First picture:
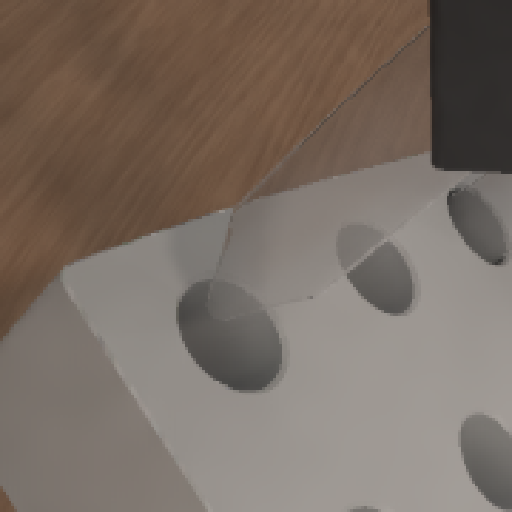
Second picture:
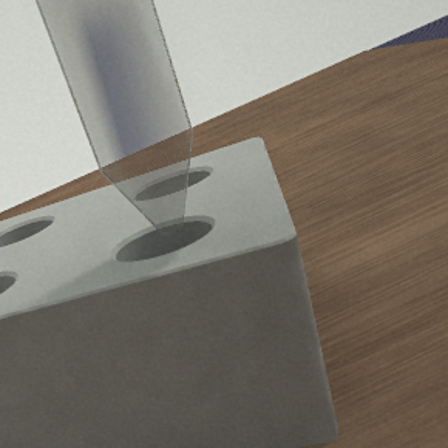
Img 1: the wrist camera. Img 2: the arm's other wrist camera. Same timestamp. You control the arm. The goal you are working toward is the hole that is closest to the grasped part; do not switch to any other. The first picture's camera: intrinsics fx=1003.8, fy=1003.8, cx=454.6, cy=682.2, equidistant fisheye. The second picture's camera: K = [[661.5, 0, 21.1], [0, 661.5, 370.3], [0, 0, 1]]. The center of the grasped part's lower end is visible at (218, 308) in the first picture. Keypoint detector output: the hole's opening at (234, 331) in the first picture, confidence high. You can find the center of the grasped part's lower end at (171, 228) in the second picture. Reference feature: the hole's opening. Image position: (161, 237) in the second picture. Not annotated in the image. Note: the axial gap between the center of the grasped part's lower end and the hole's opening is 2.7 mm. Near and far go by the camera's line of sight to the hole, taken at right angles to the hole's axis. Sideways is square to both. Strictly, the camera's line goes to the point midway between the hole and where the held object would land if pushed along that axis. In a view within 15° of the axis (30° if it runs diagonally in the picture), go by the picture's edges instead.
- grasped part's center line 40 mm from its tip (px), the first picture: (383, 156)
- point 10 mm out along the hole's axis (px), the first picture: (271, 302)
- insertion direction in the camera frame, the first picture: [-0.73, 0.23, 0.65]
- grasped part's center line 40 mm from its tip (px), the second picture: (104, 32)
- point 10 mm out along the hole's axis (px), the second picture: (148, 194)
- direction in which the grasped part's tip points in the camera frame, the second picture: [0.41, 0.80, 0.45]
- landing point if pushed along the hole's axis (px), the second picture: (175, 240)
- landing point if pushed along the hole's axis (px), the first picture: (209, 316)
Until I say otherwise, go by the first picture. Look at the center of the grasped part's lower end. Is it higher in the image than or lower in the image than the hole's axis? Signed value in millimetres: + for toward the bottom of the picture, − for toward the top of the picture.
-4.6
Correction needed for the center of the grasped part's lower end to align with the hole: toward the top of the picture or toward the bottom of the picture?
down
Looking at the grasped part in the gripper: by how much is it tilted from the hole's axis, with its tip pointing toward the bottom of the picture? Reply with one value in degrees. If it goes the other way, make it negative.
4
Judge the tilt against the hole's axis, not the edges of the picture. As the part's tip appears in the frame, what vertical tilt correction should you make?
Tip tilted up
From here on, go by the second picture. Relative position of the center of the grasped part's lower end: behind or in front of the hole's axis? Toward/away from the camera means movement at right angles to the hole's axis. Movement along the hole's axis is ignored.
in front
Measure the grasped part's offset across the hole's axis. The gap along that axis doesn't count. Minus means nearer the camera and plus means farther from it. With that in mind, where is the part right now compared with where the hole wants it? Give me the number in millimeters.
-4.5 mm
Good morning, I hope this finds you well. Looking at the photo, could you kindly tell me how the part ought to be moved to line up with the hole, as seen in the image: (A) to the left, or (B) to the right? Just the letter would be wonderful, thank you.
A
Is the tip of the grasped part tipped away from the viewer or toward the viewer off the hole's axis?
away
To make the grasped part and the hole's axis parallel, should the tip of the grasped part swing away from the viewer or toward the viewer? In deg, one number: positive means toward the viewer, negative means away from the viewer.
4
